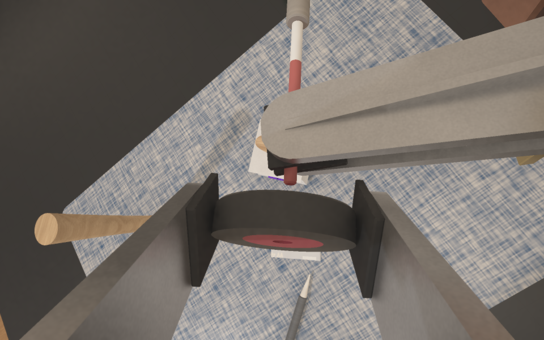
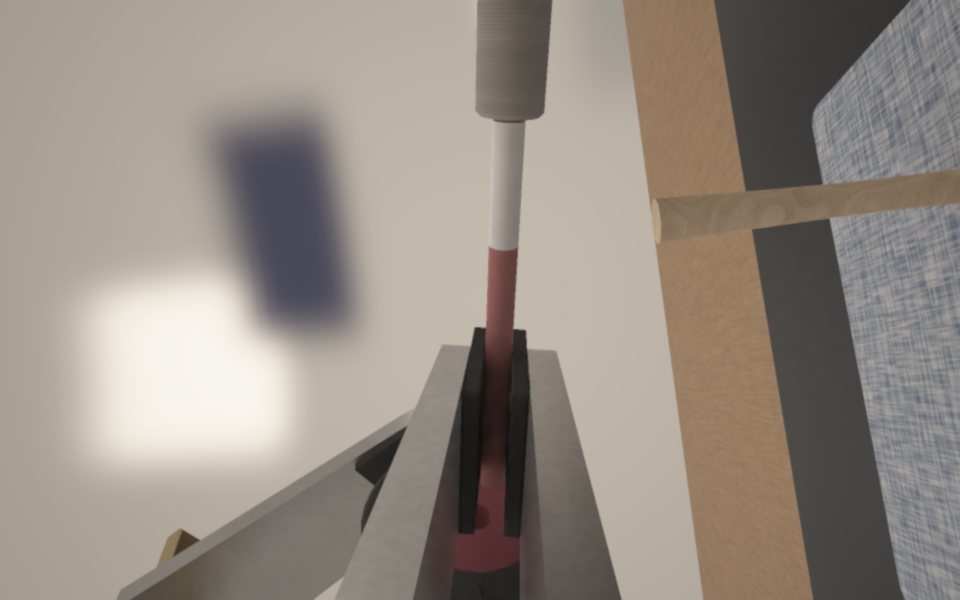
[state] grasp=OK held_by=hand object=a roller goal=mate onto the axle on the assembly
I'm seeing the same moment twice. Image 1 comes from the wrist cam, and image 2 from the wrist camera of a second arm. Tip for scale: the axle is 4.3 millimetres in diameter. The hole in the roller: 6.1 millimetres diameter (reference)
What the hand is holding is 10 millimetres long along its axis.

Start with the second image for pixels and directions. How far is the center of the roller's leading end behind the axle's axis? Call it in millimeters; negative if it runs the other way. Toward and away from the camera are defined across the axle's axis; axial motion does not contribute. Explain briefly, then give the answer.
The second image: leading end at x=475, y=516, axle at x=492, y=484
The first image: leading end at x=284, y=209, axle at x=290, y=184
Let g be the gap along the axis, d the offset away from the second image's camera, and s the offset to the right in the second image
s ≈ -3.0 mm
In the second image it looks 6.0 mm out along the axis: 0.71 g - 0.7 d - 0.01 s = 6.0
In the first image it looks 8.0 mm out along the axis: 0.97 g + 0.05 d + 0.24 s = 8.0
Solving: g = 9.0 mm, d = 0.6 mm
So: 0.6
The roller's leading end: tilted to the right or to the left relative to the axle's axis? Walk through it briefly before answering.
Leading end at x=475, y=516
10 mm back along its center line: x=470, y=552
If it were straight, that would be at x=474, y=552
The difference has a component of 3.7 px to the left
At about 5.03 px/mm, that's 3.7 / 5.03 = 0.7 mm
Its back end leans asin(0.7 / 10) = 4° that way, so its leading end points to the right
So: right
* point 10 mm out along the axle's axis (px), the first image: x=288, y=214
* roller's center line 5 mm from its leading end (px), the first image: x=283, y=225
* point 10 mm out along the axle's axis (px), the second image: x=490, y=523
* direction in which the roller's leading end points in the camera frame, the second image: [0.10, -0.89, -0.44]
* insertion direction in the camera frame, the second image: [0.02, -0.90, -0.44]
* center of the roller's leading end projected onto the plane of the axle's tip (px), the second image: x=476, y=480
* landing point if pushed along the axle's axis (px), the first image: x=286, y=181
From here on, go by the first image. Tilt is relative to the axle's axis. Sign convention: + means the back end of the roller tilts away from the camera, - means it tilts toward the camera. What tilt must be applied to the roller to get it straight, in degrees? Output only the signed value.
+4
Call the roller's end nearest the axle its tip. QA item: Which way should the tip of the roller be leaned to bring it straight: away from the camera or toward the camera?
The tip should be leaned 4° toward the camera.
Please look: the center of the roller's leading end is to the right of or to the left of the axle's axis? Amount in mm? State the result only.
left, 1.3 mm
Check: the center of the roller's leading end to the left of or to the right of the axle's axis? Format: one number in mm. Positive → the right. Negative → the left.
-1.3
